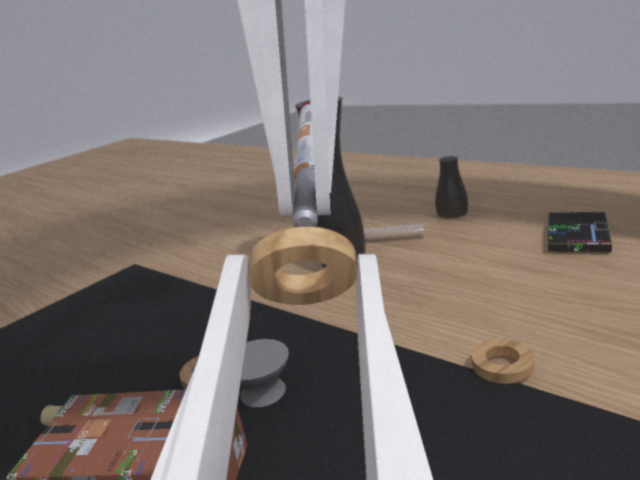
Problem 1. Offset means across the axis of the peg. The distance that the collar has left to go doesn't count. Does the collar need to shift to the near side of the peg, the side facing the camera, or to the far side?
far
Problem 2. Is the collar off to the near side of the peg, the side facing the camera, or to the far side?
near
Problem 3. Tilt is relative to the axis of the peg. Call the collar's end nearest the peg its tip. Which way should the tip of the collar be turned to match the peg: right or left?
Right
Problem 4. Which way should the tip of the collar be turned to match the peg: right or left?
Right
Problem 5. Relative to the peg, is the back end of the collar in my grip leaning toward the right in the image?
Yes
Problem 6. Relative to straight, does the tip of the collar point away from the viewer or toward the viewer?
toward
